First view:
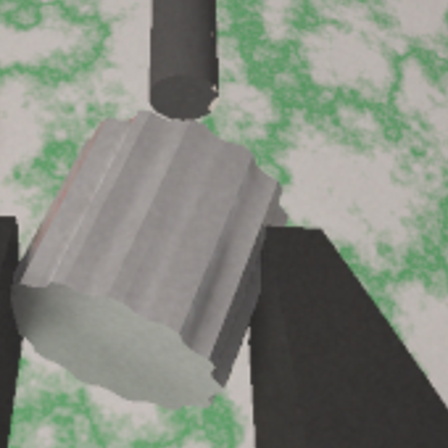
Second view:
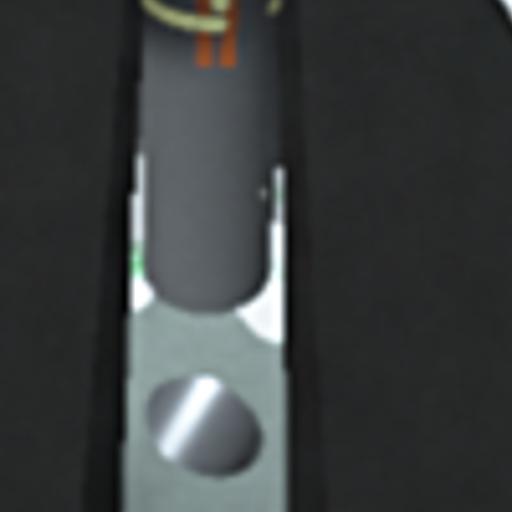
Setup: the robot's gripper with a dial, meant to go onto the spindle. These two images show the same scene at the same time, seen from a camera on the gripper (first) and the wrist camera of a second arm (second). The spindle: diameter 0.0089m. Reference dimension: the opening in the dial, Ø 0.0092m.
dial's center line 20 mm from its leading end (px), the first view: (116, 334)
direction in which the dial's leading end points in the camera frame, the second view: [0.37, -0.77, -0.52]
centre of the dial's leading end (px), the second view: (204, 426)
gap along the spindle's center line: 15.0 mm

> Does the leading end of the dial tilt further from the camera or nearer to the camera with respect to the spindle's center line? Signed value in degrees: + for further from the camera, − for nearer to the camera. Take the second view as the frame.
-1
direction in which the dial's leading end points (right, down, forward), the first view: [0.38, -0.80, 0.48]
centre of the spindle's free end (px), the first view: (183, 98)
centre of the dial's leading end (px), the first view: (184, 187)

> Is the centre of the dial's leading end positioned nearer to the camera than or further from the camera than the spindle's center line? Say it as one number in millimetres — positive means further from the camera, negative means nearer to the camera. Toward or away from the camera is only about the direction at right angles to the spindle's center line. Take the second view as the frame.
-1.8
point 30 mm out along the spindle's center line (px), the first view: (182, 311)
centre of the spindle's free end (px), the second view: (207, 267)

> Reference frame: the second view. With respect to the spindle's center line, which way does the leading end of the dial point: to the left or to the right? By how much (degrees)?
right, 20°

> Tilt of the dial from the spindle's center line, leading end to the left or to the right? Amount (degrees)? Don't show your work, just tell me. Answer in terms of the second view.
right, 20°
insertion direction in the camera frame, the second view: [0.03, -0.83, -0.55]
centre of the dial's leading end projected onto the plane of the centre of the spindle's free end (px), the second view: (206, 286)
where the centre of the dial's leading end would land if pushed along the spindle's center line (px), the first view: (184, 88)
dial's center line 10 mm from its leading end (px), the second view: (160, 499)

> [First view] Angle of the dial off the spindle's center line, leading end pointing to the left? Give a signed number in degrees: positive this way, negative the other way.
-20

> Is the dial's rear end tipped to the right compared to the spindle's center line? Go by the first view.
no
